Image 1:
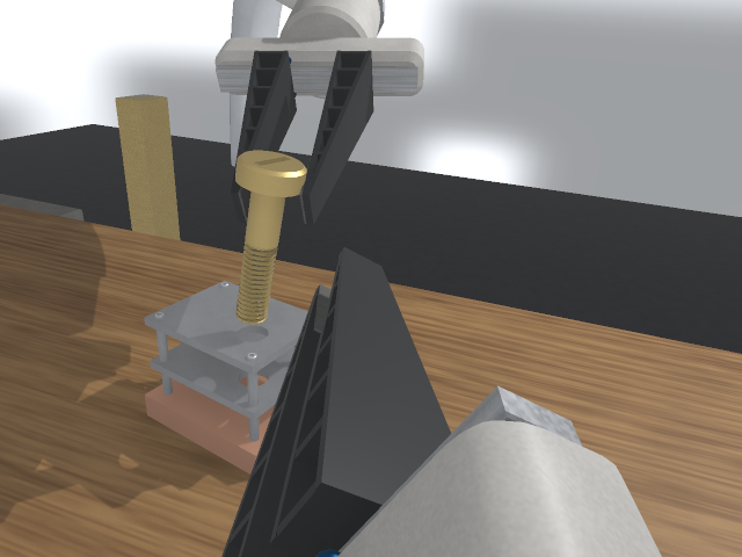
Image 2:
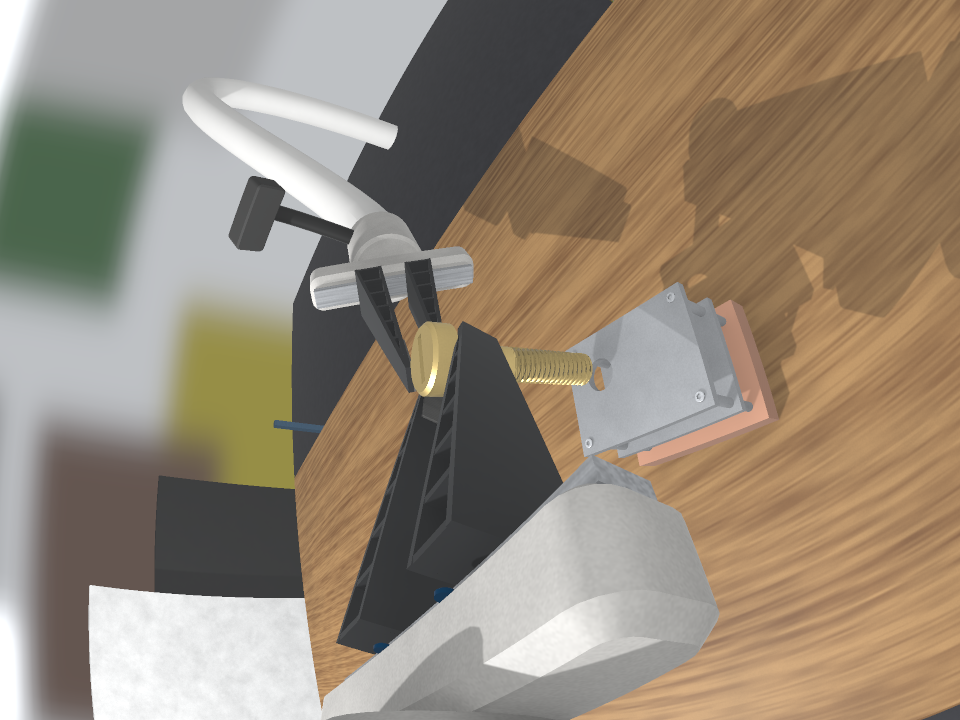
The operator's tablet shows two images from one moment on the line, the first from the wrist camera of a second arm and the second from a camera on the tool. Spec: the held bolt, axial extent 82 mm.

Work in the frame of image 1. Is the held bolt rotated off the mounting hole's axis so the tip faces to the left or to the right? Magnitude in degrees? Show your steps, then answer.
Tip at (251, 316)
50 mm back along its center line: (263, 227)
If it were straight, that would be at (248, 222)
The difference has a component of 15.2 px to the right
At about 2.19 px/mm, that's 15.2 / 2.19 = 6.9 mm
Its back end leans asin(6.9 / 50) = 8° that way, so its tip points to the left
=> Left, 8 degrees
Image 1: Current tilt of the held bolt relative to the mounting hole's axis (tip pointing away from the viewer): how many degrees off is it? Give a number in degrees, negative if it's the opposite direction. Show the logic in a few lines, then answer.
Tip at (251, 316)
50 mm back along its center line: (263, 227)
If it were straight, that would be at (248, 222)
The difference has a component of 3.1 px toward the viewer
At about 0.73 px/mm, that's 3.1 / 0.73 = 4.2 mm
Its back end leans asin(4.2 / 50) = 5° that way, so its tip points away from the viewer
=> +5
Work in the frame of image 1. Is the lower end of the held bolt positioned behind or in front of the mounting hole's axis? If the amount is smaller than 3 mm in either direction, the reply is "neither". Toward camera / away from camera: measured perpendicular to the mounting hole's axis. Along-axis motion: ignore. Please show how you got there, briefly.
Image 1: tip at (251, 316), mounting hole at (252, 333)
Image 2: tip at (583, 369), mounting hole at (600, 374)
Let g be the gap along the axis, d the offset away from image 1's camera, and s the offset to the right in image 1
s ≈ -0.3 mm
In image 1 it looks 8.8 mm out along the axis: 0.86 g + 0.52 d = 8.8
In image 2 it looks 8.6 mm out along the axis: 0.68 g - 0.71 d + 0.2 s = 8.6
Solving: g = 11.2 mm, d = -1.5 mm
=> neither
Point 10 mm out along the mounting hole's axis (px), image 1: (252, 316)
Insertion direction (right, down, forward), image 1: [-0.07, 0.90, 0.42]
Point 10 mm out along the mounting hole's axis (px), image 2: (586, 371)
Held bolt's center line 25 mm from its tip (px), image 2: (540, 366)
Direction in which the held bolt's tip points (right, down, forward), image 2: [0.90, 0.06, 0.44]
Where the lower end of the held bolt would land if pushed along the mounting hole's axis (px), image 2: (598, 372)
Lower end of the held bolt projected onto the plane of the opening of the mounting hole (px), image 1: (251, 335)
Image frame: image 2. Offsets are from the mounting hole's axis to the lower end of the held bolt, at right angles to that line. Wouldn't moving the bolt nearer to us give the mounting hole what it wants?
Yes
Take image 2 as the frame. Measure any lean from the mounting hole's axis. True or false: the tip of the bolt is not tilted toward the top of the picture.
False
